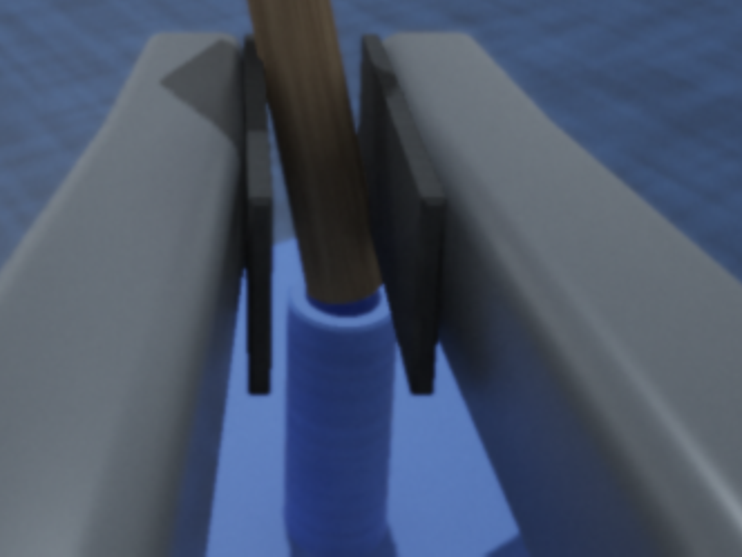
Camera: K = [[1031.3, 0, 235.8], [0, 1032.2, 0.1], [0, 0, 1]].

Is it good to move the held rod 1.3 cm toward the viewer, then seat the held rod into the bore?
No. That move goes the wrong way. Swing the held rod's rear end 13.0° to the right and 11.2° toward the viewer, pivoting on its tip. Shift the held rod 1.3 cm away from the viewer. Then push it straight in.
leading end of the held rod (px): [346, 289]
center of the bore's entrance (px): [343, 294]
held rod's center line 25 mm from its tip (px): [291, 15]
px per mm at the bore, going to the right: 9.7
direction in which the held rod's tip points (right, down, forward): [0.20, 0.97, 0.10]
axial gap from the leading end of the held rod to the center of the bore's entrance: 0.9 cm
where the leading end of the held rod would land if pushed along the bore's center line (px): [343, 376]
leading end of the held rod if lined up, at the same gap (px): [346, 215]
